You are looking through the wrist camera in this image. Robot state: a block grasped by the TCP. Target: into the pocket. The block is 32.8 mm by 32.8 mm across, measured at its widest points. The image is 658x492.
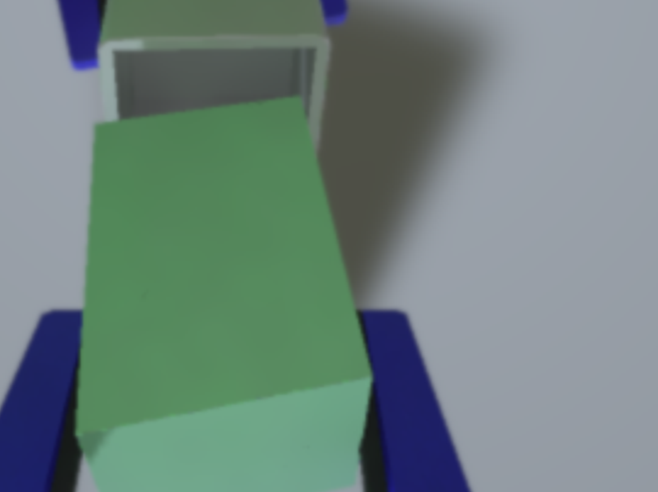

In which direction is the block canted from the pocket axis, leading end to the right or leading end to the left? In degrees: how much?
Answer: 5° left
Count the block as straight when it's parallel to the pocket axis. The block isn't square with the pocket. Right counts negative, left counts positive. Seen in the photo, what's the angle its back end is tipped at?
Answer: -5°
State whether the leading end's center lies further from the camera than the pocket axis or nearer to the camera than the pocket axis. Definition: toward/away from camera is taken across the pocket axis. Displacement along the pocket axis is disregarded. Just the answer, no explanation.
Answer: Further
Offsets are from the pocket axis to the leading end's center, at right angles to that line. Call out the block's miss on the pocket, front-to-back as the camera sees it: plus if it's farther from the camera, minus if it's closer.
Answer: +4.2 mm
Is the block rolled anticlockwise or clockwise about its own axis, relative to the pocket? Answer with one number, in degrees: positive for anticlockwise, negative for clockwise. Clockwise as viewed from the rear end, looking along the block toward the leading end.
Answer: +4
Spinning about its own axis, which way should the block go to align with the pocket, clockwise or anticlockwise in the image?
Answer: It should go clockwise.
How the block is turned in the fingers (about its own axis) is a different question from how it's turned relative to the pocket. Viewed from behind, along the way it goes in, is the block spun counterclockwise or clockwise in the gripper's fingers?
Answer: counterclockwise
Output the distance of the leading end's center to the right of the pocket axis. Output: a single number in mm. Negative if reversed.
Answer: -1.7
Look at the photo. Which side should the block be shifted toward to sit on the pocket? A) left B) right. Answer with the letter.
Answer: B
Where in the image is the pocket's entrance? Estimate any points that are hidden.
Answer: (215, 121)
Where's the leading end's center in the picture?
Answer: (205, 173)
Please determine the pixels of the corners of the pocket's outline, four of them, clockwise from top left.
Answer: (112, 50), (316, 47), (301, 181), (123, 188)
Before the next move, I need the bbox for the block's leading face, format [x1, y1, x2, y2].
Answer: [94, 95, 300, 243]
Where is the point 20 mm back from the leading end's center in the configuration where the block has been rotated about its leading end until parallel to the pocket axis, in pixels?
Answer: (206, 283)
